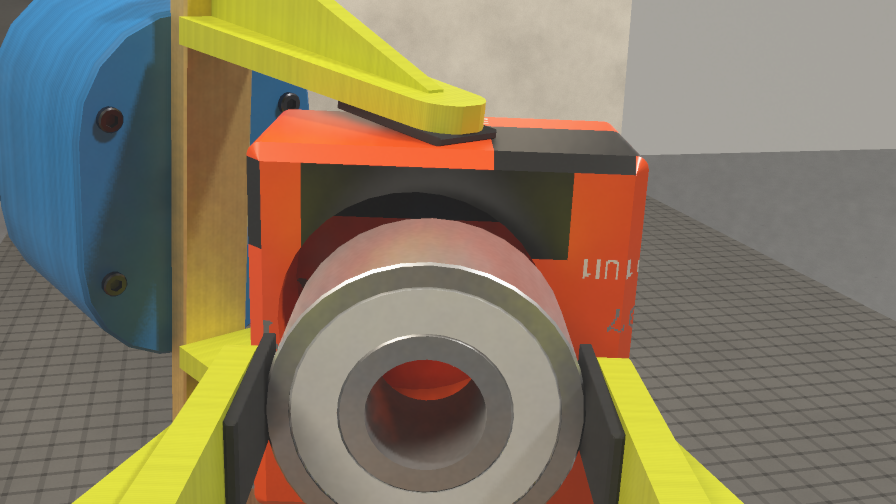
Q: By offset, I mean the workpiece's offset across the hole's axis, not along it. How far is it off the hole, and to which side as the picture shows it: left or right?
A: 2 mm to the right

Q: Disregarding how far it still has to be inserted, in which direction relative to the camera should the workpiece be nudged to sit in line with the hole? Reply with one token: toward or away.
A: toward

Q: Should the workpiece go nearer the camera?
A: Yes

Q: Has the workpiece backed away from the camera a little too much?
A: Yes
